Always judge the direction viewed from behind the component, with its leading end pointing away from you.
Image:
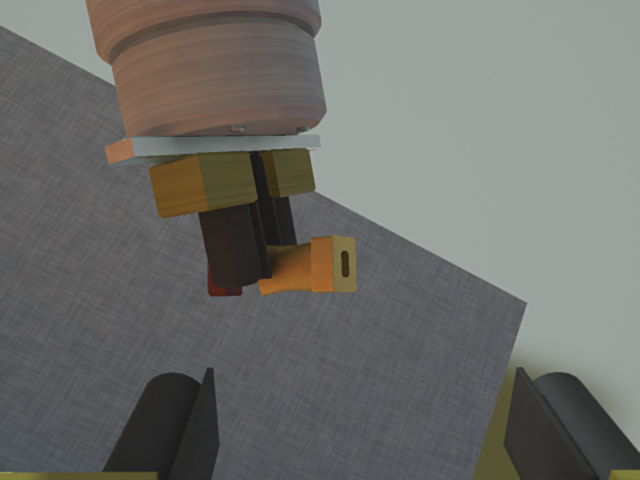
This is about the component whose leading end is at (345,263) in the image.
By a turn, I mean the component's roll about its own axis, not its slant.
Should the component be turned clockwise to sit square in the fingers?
yes
